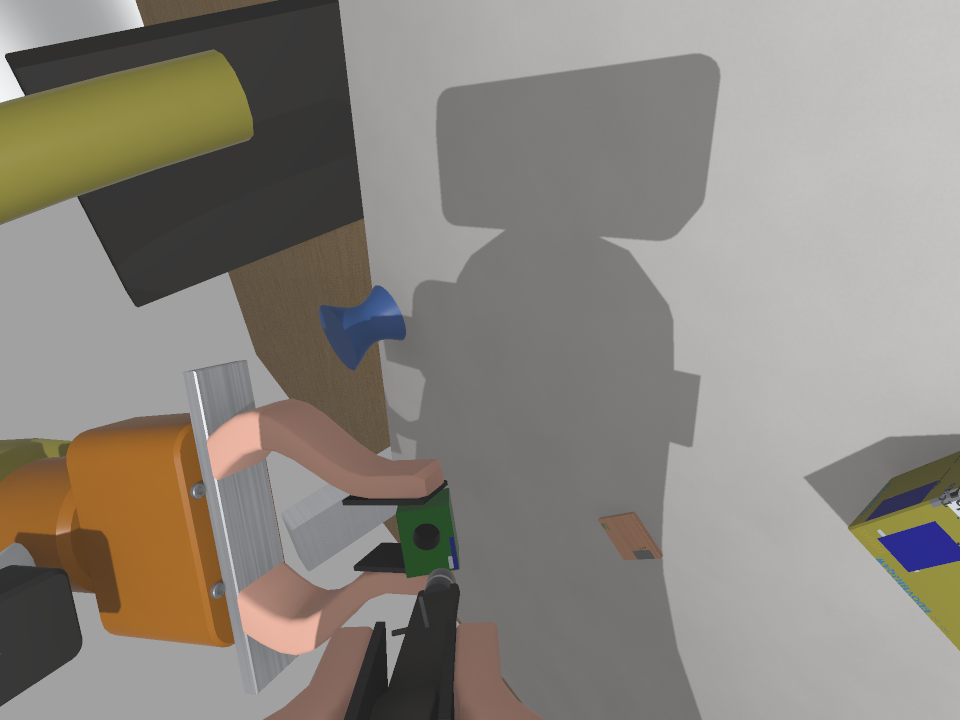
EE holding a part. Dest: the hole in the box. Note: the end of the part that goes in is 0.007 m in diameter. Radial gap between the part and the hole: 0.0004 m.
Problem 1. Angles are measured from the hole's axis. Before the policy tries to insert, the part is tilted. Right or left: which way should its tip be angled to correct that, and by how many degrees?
Left, 4 degrees
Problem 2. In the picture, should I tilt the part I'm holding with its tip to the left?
Yes
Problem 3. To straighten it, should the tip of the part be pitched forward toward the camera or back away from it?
The tip should be pitched forward toward the camera.
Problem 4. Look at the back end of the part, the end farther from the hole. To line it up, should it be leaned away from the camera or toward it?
Away
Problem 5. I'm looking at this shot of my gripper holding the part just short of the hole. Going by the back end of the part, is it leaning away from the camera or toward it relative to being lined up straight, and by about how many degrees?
Toward the camera, 5°
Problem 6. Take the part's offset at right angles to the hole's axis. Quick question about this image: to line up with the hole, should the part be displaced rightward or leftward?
It should be displaced leftward.
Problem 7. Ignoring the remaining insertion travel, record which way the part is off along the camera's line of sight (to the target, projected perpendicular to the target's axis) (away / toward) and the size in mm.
Away, 2.8 mm
